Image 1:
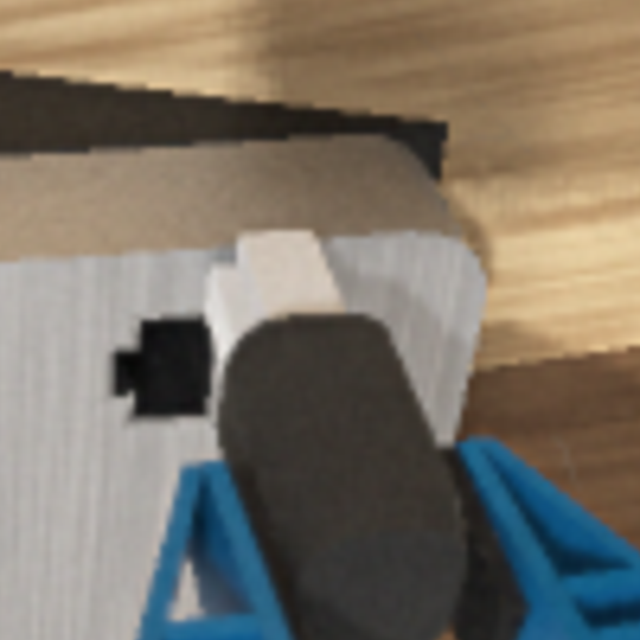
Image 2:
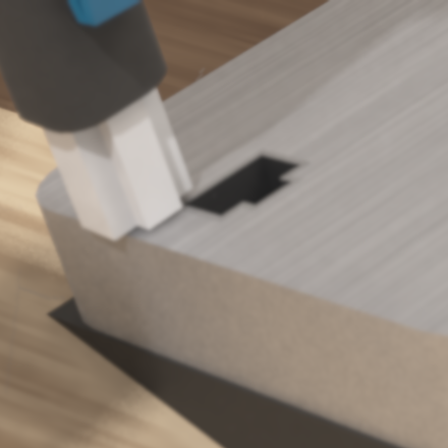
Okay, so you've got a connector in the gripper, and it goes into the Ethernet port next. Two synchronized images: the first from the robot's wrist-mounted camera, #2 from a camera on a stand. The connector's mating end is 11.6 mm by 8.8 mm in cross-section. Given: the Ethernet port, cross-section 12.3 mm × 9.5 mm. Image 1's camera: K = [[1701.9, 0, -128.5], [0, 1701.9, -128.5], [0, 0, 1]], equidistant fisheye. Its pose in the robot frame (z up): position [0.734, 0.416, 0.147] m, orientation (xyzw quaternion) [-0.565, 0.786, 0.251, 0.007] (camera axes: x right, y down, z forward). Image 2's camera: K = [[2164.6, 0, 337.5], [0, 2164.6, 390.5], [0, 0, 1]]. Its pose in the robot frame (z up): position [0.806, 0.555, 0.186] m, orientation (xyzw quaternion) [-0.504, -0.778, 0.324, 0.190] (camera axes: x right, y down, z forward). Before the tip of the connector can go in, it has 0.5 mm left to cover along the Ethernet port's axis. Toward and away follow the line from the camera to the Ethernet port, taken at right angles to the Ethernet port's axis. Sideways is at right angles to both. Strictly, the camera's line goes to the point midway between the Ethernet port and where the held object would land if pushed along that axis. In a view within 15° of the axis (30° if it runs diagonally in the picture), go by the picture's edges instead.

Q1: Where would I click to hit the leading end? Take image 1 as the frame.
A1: (267, 284)
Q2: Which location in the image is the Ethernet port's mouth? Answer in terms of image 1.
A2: (174, 368)
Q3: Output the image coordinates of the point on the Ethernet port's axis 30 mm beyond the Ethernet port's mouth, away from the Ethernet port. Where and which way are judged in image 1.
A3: (243, 607)
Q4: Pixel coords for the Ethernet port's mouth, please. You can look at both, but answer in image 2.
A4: (241, 185)
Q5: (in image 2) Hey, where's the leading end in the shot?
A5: (138, 208)
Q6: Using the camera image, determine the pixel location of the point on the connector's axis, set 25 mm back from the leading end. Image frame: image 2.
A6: (63, 14)
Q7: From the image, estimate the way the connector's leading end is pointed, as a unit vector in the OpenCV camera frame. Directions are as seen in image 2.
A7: [0.27, 0.79, 0.56]
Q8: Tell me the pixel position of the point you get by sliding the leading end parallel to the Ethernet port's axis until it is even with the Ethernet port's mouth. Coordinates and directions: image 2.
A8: (139, 212)
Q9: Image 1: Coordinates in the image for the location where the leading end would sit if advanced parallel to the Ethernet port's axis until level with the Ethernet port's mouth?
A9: (266, 281)
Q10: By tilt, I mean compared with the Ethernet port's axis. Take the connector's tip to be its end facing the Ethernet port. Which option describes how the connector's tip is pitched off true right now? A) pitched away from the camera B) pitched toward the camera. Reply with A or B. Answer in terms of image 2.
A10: A
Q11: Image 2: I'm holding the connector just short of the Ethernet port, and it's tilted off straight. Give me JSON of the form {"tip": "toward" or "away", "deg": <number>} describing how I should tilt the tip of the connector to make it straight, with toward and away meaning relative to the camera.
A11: {"tip": "toward", "deg": 3}
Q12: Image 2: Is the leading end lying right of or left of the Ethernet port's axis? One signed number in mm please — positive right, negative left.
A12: -12.0
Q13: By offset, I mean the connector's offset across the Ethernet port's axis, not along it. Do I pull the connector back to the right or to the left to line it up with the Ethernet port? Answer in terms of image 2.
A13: right
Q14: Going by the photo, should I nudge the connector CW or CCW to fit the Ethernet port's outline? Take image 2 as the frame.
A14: Nudge it 2° CCW.
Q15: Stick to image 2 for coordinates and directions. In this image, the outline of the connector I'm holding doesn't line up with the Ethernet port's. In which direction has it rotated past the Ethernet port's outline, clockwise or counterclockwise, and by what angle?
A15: Clockwise, 2°.
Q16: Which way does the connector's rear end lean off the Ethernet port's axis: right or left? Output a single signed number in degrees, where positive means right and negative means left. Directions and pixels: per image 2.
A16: -1
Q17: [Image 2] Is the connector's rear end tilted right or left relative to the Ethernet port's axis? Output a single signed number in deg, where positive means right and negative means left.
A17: -1
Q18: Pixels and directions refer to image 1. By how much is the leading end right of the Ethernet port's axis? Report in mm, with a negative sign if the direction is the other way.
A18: 10.4
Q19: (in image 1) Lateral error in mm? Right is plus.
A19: 10.4 mm
